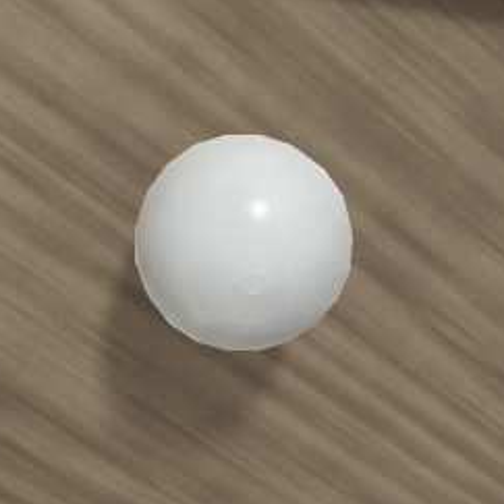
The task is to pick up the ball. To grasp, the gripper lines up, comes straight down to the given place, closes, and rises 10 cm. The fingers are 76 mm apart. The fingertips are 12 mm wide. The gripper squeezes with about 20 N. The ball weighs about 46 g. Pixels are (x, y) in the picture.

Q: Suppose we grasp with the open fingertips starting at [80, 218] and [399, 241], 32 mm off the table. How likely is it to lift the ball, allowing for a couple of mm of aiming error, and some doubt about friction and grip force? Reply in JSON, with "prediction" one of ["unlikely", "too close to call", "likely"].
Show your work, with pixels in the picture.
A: Way in: clear.
The fingers overlap it by 21 mm from their tips.
Width at the pads: 50 mm
Once gripped, the pads press on it about 10° from head-on.
Weight: about 46 g
Center of mass: [241, 242], 5 mm horizontally from the middle of where it's gripped
The pads can hold that.
Answer: {"prediction": "likely"}
